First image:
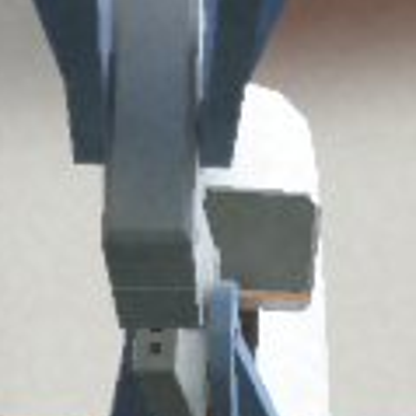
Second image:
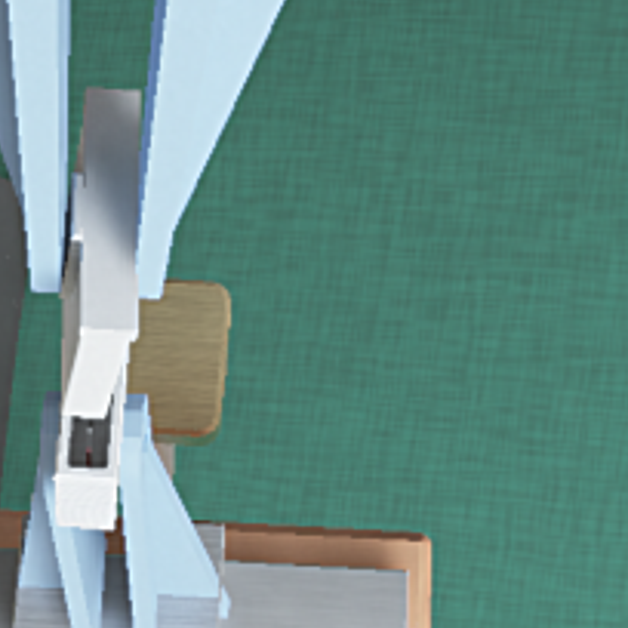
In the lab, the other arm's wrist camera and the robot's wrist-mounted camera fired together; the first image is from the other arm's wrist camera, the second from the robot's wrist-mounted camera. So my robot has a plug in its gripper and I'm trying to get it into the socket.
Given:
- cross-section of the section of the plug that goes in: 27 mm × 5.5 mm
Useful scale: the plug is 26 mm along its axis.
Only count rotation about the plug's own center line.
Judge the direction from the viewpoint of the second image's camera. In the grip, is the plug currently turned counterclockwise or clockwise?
counterclockwise
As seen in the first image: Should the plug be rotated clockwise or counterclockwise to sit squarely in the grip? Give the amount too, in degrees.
1.9° counterclockwise
